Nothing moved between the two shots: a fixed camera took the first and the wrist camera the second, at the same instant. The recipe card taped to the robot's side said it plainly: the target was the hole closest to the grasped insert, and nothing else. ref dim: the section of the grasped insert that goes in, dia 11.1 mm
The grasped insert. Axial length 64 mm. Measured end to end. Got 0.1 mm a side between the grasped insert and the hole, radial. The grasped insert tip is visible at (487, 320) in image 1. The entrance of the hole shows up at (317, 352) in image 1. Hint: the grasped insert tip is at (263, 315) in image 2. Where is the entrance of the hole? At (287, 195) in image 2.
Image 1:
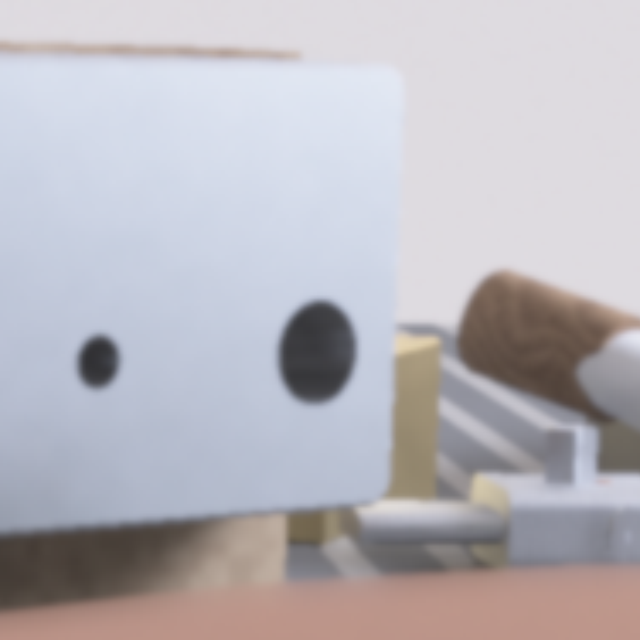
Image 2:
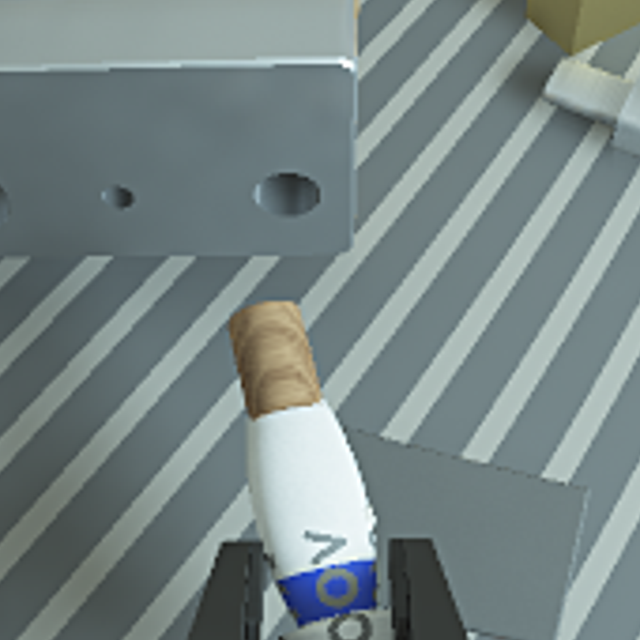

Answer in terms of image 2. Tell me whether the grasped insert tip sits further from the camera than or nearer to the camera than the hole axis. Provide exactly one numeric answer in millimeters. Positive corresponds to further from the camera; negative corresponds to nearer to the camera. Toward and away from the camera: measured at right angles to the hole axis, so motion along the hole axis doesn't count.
-6
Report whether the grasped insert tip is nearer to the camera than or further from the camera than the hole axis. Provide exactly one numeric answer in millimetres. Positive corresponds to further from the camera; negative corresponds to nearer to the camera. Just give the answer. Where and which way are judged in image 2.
-6
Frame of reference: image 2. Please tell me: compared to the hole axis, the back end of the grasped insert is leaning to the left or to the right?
right
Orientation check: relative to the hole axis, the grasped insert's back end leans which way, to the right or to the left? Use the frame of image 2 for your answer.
right
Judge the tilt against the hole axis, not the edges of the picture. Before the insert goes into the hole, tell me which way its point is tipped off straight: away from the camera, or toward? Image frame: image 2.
Toward
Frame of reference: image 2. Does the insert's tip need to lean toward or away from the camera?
It needs to lean away from the camera.
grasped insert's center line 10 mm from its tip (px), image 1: (569, 350)
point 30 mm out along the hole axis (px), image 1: (512, 379)
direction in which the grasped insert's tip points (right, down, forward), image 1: [-0.81, -0.32, 0.49]
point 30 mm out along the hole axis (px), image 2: (285, 342)
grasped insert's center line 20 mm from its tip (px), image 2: (293, 441)
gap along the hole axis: 29 mm
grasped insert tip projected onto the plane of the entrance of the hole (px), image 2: (267, 171)
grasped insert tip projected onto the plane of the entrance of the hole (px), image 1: (297, 296)
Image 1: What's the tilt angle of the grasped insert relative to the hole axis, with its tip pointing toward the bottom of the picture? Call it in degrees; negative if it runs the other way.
-11
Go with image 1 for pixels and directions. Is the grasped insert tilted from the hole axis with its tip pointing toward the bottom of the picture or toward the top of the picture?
up
